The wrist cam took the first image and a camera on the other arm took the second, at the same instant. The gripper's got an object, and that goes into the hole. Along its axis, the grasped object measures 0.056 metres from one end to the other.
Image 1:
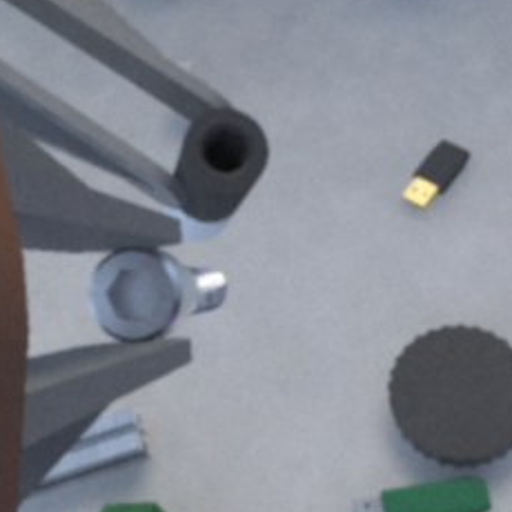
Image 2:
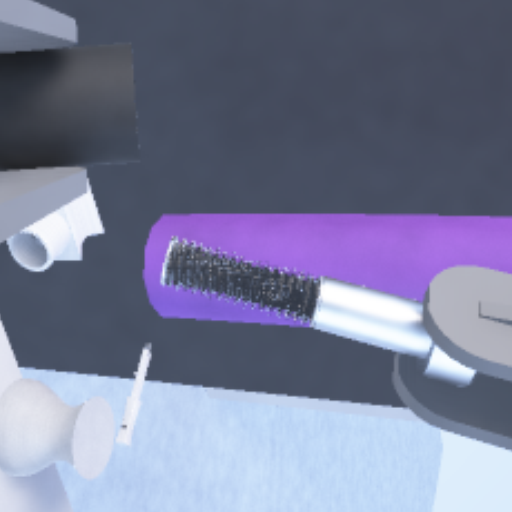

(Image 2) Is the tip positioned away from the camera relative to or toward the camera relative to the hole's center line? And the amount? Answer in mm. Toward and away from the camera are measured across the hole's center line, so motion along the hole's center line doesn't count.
away, 18.1 mm
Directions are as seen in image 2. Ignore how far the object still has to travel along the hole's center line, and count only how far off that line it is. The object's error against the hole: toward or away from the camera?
Away
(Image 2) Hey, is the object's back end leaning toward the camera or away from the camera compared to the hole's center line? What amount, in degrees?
toward, 9°
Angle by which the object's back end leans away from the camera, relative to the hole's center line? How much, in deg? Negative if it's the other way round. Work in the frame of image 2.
-9
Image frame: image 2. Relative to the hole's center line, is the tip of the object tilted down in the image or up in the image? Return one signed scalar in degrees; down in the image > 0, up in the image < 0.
-18
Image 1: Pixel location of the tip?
(205, 289)
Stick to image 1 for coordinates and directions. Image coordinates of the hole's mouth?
(226, 150)
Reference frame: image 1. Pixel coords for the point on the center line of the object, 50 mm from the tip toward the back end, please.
(144, 294)
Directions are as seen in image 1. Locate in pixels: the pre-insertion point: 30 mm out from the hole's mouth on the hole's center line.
(247, 106)
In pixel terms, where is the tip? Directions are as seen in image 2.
(167, 260)
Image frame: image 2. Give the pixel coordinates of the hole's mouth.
(135, 102)
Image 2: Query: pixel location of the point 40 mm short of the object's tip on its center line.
(381, 318)
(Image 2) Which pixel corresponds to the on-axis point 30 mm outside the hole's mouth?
(311, 89)
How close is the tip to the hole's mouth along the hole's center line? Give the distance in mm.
3.9 mm
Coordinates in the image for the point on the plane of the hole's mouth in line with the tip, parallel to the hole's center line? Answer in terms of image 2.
(146, 261)
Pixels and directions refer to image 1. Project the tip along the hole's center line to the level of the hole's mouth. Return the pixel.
(203, 291)
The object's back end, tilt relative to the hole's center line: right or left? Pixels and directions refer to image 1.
left
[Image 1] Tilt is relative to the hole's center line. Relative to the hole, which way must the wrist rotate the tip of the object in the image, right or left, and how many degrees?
Left, 18 degrees
